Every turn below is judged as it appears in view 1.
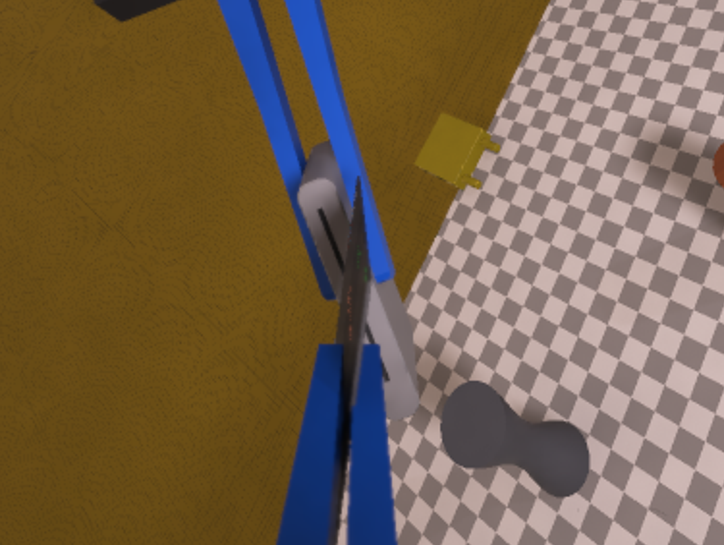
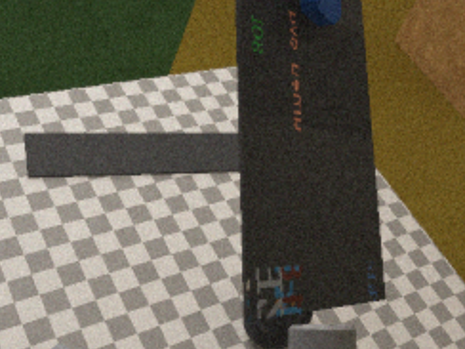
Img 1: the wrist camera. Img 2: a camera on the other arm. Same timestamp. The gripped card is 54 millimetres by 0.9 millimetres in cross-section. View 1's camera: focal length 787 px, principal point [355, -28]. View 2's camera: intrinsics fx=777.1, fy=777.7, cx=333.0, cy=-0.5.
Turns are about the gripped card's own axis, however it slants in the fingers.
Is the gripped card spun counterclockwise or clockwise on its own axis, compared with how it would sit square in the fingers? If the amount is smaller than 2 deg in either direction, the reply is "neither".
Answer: clockwise
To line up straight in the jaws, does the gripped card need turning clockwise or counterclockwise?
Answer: counterclockwise
